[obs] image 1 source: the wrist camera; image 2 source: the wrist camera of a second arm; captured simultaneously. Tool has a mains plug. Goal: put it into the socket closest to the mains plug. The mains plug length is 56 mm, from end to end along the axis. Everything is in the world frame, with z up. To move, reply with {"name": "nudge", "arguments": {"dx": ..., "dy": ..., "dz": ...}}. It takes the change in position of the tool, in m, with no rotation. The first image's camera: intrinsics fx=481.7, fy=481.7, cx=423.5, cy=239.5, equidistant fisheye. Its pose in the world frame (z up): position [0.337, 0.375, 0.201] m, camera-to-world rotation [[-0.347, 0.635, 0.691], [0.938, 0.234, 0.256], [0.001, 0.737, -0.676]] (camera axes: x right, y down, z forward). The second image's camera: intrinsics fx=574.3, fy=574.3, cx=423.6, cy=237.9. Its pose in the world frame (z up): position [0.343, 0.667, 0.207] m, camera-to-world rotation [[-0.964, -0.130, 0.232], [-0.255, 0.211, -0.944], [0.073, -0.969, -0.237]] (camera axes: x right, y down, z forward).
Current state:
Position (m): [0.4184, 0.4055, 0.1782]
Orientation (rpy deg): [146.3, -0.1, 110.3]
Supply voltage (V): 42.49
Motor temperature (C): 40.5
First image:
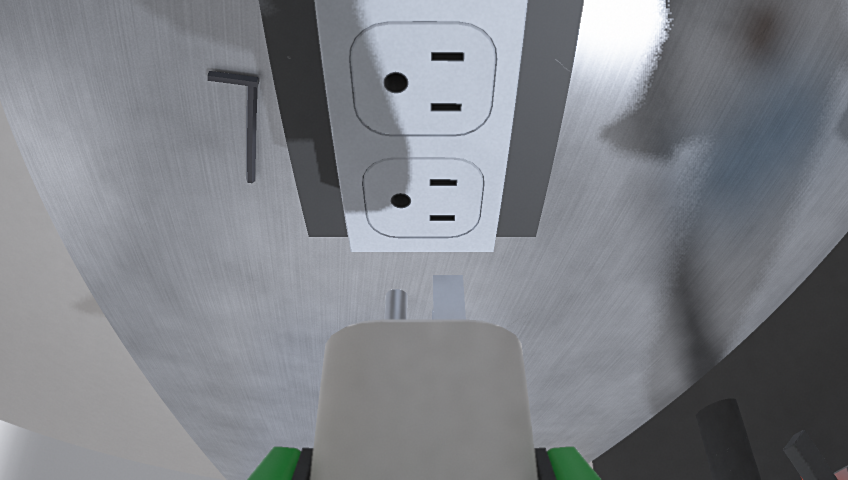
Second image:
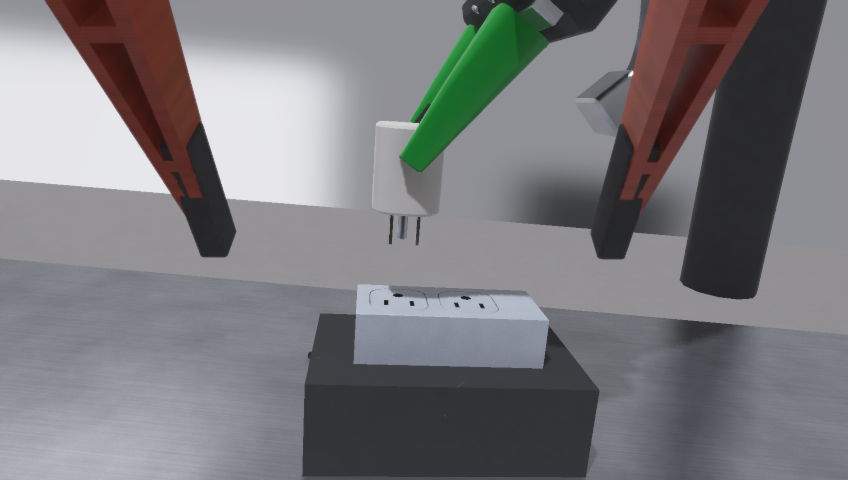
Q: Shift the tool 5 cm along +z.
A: {"name": "nudge", "arguments": {"dx": 0.0000, "dy": 0.0000, "dz": 0.0500}}
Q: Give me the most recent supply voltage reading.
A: 42.49 V
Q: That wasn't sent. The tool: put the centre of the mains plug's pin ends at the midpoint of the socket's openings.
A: {"name": "nudge", "arguments": {"dx": 0.0000, "dy": 0.0000, "dz": -0.0301}}
